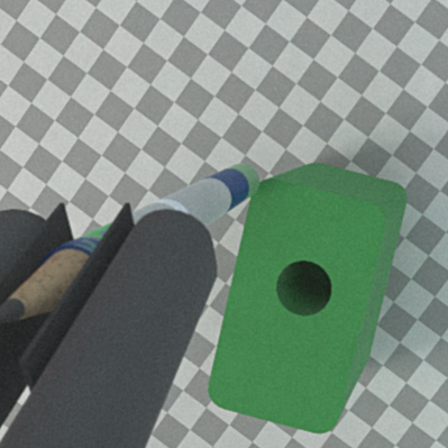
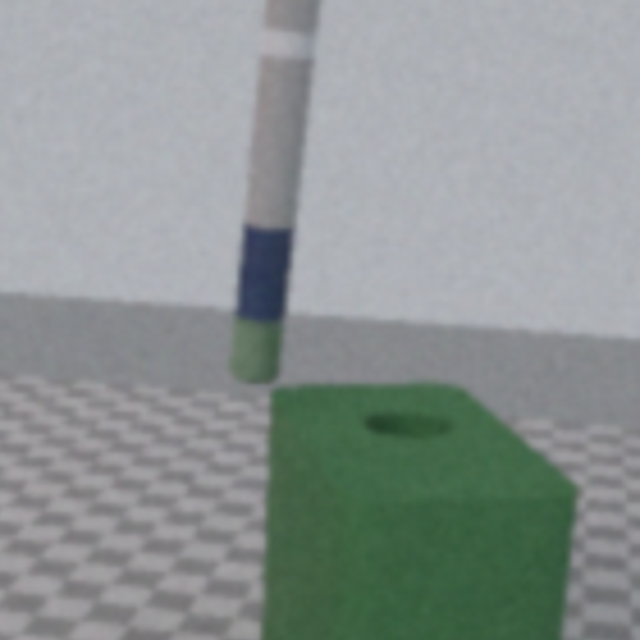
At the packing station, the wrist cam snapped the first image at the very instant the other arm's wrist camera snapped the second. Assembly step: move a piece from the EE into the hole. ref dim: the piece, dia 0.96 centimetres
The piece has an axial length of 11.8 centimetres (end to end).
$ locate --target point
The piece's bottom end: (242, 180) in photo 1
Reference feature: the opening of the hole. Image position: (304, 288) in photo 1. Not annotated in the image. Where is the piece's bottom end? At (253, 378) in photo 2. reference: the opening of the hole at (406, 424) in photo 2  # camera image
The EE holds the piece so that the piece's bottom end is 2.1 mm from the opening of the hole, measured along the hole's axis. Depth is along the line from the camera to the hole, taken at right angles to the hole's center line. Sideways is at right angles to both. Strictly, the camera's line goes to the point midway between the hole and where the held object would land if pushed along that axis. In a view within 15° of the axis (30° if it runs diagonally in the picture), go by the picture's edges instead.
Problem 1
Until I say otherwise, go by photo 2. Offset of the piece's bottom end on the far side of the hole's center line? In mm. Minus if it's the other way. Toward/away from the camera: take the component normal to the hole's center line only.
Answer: 18.7
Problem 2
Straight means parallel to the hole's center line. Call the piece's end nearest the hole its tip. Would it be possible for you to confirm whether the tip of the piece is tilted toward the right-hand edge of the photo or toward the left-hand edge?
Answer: It is tilted toward the left-hand edge.
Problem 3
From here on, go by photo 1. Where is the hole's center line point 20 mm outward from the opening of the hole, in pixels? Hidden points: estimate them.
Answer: (284, 307)
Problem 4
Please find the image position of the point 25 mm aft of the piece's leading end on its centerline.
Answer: (215, 196)
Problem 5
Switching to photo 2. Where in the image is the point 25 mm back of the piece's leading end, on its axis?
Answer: (267, 243)
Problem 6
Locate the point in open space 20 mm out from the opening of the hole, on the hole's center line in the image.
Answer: (414, 310)
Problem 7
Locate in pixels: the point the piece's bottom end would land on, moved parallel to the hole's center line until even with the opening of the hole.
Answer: (253, 389)
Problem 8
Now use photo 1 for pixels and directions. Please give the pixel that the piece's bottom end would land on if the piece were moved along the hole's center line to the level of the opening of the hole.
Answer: (244, 179)
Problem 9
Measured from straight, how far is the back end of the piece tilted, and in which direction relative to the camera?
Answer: 2°, toward the camera
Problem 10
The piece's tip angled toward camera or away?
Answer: away
